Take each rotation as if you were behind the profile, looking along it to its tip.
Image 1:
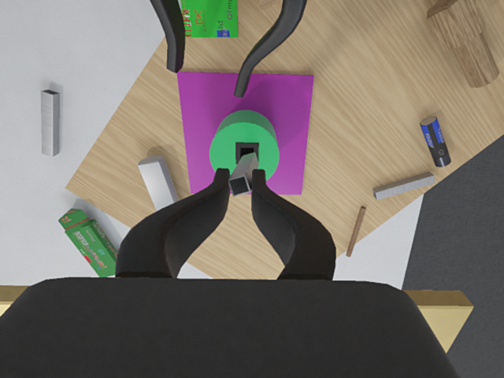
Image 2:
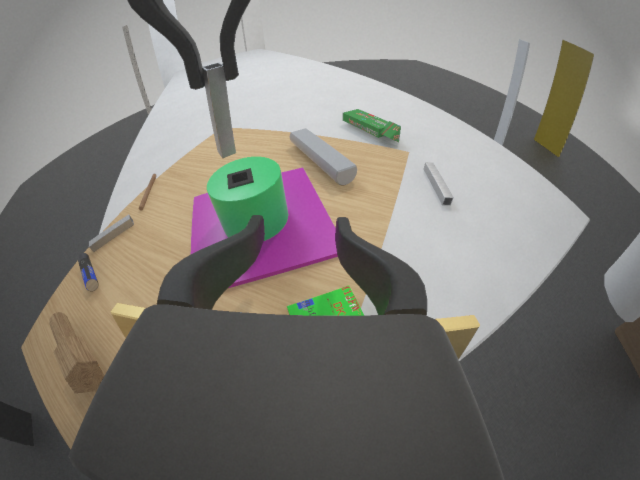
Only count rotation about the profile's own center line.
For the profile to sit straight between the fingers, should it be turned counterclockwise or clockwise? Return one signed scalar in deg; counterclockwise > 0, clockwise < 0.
-19
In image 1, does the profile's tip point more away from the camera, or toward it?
away
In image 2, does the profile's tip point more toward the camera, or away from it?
away
